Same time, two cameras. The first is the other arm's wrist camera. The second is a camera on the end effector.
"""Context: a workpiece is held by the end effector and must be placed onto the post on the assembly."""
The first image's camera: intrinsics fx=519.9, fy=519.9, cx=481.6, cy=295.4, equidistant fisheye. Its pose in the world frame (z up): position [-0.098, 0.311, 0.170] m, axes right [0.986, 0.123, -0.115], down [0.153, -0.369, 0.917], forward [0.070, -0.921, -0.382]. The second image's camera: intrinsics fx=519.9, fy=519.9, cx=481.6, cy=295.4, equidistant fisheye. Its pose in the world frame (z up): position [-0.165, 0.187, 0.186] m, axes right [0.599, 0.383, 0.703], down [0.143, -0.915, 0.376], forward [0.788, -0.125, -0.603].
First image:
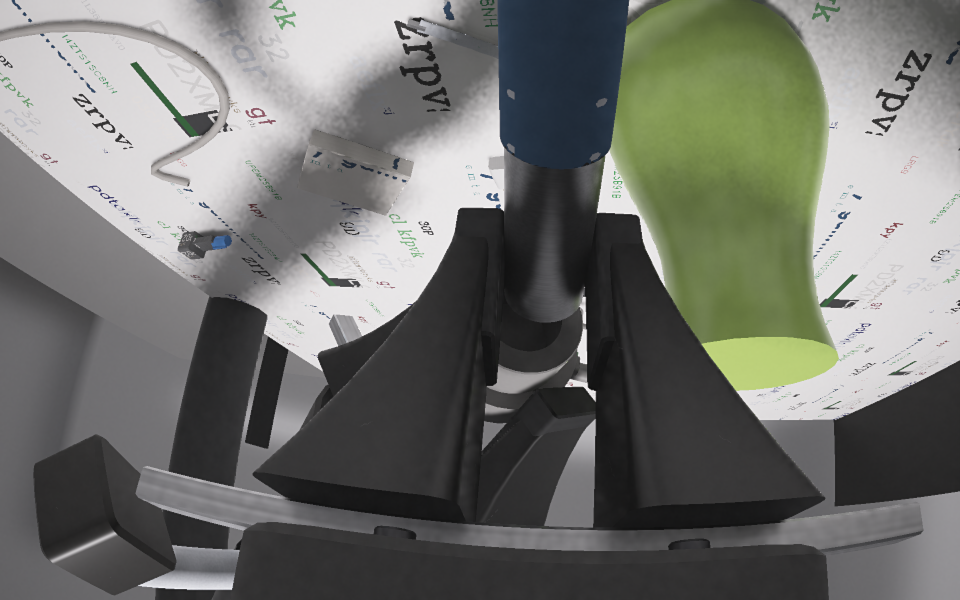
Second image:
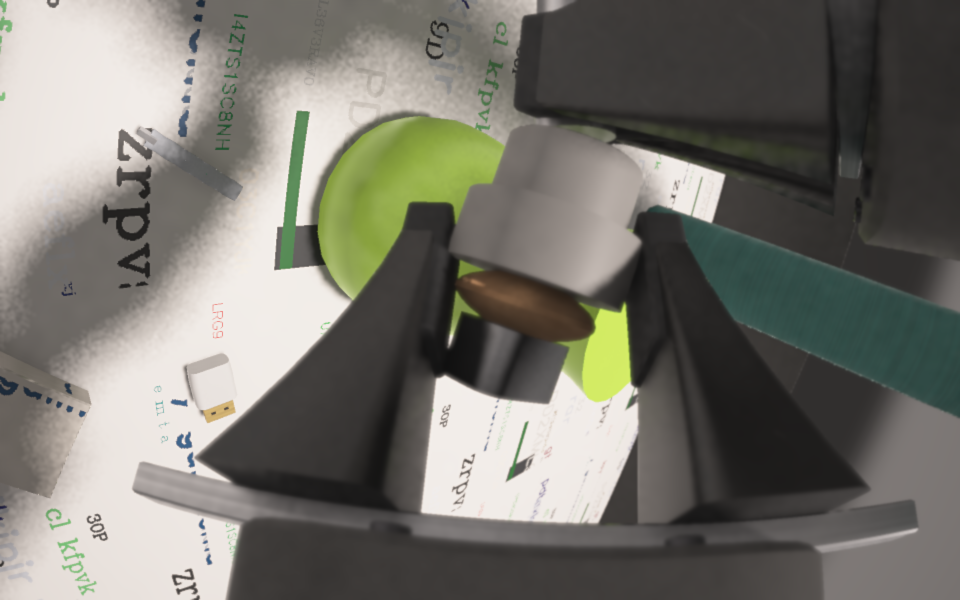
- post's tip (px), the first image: [543, 291]
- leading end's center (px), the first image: [524, 314]
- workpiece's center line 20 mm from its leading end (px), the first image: [503, 349]
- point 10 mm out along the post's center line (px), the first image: [541, 319]
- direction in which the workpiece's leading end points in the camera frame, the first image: [0.20, -0.47, -0.86]
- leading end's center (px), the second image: [576, 156]
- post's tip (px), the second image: [574, 135]
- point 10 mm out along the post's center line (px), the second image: [573, 183]
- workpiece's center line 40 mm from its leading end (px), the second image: [509, 351]
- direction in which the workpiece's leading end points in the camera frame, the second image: [0.33, -0.94, 0.00]
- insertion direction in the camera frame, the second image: [0.04, -1.00, -0.08]
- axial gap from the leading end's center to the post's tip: 0.0053 m
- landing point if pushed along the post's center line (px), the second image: [576, 130]
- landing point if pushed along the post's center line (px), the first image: [525, 299]

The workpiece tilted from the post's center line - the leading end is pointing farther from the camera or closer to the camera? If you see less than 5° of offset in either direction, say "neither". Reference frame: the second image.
farther

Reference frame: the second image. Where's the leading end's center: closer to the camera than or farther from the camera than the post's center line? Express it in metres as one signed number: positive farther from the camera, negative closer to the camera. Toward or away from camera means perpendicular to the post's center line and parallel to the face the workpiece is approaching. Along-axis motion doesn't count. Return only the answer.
-0.0046

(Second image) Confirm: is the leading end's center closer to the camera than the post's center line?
yes

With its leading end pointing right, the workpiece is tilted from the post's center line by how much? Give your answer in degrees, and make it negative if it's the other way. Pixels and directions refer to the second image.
15.8

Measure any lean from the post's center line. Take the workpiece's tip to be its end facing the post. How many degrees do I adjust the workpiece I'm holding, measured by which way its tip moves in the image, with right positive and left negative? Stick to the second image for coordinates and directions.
-15.8°

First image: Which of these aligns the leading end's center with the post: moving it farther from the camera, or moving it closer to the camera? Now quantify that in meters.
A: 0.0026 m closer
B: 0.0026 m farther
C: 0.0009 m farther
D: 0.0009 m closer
B

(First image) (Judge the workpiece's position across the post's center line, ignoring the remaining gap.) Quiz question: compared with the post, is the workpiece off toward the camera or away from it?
Toward it

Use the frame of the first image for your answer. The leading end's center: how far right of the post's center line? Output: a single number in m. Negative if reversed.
-0.0037

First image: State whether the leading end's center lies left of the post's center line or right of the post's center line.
left
